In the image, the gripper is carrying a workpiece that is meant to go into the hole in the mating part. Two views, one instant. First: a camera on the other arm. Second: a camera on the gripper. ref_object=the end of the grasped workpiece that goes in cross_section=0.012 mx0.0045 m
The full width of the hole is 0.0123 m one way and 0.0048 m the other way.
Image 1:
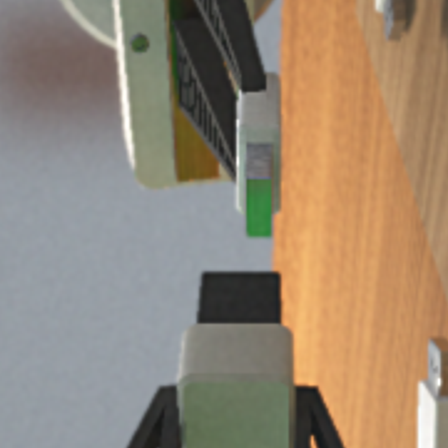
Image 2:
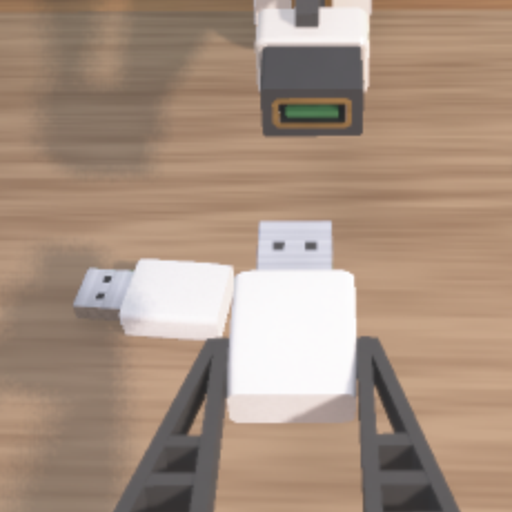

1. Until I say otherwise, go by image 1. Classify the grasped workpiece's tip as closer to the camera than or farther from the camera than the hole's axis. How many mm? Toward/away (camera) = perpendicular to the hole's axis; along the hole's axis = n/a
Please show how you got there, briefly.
Image 1: tip at (258, 208), hole at (242, 323)
Image 2: tip at (295, 229), hole at (312, 113)
Let g be the gap along the axis, d the offset away from image 1's camera, and s the offset to the right in image 1
s ≈ 2.0 mm
In image 1 it looks 19.1 mm out along the axis: 0.62 g - 0.78 d + 0.01 s = 19.1
In image 2 it looks -2.6 mm across the axis (right is positive): 1.0 d + 0.06 s = -2.6
Solving: g = 27.4 mm, d = -2.7 mm
So: 2.7 mm closer

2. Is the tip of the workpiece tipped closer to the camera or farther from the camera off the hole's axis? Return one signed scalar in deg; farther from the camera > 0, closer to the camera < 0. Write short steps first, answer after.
Tip at (258, 208)
30 mm back along its center line: (260, 124)
If it were straight, that would be at (260, 124)
The difference has a component of 0.0 px closer to the camera
At about 4.72 px/mm, that's 0.0 / 4.72 = 0.0 mm
Its tail end leans asin(0.0 / 30) = 0° that way
So: 0

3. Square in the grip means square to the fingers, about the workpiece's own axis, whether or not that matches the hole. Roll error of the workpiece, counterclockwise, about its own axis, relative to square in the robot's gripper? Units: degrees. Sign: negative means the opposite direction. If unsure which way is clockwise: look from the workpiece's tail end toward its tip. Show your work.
Across its tip, its midline runs from (245, 208) to (272, 208)
Square in the fingers, that would run from (245, 208) to (272, 208)
So it's rolled about 0°
So: 0
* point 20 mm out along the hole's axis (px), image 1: (245, 246)
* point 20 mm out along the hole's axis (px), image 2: (311, 189)
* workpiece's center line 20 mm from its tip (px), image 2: (293, 327)
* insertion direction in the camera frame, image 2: [0.00, -0.73, 0.69]
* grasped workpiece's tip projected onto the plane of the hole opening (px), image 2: (298, 122)
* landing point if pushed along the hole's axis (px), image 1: (256, 309)

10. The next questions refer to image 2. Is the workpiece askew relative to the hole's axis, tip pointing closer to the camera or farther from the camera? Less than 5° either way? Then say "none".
none

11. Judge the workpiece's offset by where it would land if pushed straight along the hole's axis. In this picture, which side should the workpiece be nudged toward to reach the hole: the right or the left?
It should be nudged toward the right.
